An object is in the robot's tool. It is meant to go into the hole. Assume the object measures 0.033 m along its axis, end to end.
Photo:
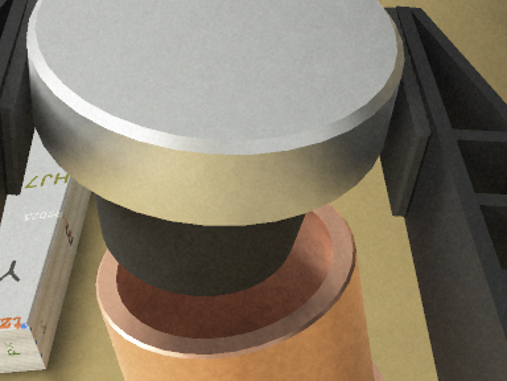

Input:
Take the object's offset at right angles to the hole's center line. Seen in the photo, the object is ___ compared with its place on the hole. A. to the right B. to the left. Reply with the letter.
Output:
B
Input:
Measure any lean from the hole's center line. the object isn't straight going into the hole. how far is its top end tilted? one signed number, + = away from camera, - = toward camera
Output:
-10°
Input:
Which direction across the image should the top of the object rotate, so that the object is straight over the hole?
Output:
Left
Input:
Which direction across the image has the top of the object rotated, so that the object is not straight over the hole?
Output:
Right
